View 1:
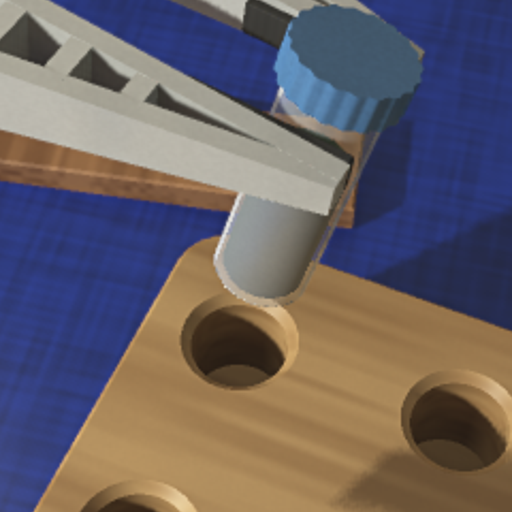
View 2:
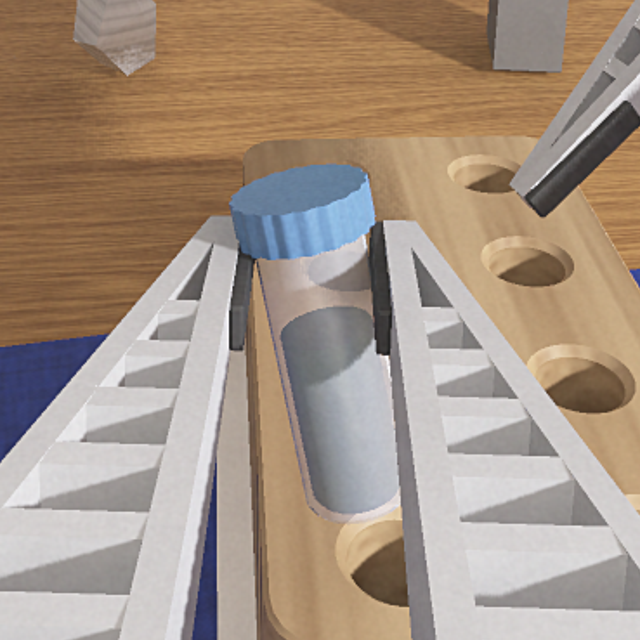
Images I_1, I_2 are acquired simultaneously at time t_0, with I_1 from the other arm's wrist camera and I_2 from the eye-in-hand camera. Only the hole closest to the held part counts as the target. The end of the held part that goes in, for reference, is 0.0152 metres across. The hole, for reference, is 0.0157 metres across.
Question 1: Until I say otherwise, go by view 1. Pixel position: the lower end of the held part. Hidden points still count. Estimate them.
[259, 273]
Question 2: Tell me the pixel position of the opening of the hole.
[239, 339]
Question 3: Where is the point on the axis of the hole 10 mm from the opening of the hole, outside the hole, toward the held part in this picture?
[241, 304]
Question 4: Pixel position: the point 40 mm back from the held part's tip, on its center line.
[342, 81]
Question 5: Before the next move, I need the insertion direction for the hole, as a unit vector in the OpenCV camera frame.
[-0.06, 0.59, 0.81]
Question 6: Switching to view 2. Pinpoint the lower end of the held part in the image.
[359, 493]
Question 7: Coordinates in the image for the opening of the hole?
[401, 552]
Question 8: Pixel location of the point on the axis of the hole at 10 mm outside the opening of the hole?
[404, 496]
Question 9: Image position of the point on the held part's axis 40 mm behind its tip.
[305, 226]
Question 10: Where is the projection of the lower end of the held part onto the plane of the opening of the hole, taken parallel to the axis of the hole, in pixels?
[357, 551]
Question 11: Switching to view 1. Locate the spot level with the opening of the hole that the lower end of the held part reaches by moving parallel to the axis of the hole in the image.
[257, 311]
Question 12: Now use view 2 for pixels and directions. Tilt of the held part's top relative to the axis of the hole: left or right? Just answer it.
left
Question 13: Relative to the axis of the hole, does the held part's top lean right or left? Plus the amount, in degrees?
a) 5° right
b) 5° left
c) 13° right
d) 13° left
d
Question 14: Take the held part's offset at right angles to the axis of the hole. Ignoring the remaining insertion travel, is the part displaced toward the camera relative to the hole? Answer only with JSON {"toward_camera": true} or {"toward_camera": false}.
{"toward_camera": true}
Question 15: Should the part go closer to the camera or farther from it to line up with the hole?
Farther
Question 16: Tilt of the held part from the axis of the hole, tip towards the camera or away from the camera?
towards
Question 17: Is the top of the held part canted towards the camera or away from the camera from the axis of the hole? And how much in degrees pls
away, 9°
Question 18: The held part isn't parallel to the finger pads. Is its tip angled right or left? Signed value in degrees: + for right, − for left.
12
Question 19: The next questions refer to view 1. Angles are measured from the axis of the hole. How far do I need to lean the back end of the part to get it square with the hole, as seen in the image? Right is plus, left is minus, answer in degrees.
-14°
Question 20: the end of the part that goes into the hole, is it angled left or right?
left
